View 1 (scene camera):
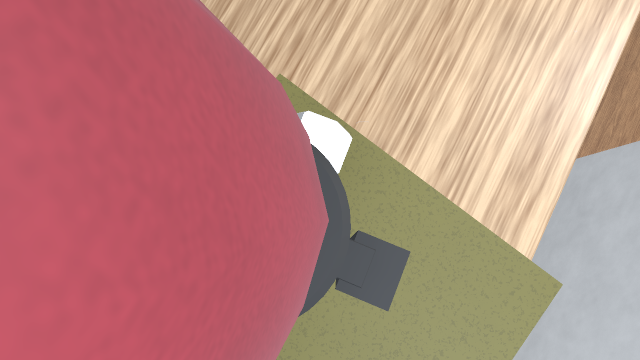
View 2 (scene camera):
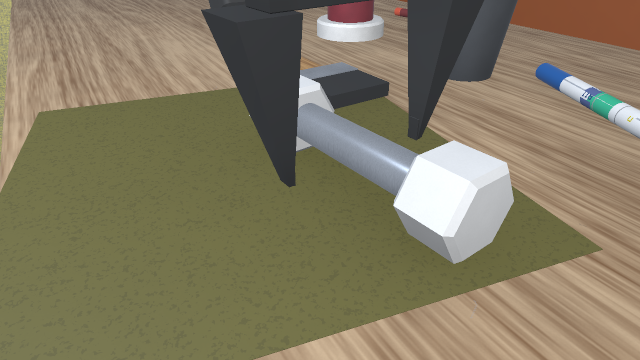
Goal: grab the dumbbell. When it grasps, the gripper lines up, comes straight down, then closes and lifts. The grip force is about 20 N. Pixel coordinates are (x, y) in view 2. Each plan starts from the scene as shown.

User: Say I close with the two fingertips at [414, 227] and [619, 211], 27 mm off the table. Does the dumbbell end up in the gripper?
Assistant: No

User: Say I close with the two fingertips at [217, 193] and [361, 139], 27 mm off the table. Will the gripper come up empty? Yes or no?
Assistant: Yes

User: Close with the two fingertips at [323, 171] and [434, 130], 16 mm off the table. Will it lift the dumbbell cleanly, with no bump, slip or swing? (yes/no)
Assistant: yes

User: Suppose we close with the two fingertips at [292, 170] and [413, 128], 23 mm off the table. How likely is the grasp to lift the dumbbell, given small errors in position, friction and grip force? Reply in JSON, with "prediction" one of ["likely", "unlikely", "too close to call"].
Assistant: {"prediction": "too close to call"}

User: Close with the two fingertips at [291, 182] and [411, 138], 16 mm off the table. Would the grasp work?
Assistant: Yes

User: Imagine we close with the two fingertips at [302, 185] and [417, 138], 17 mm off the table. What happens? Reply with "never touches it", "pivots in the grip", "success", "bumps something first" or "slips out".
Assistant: success
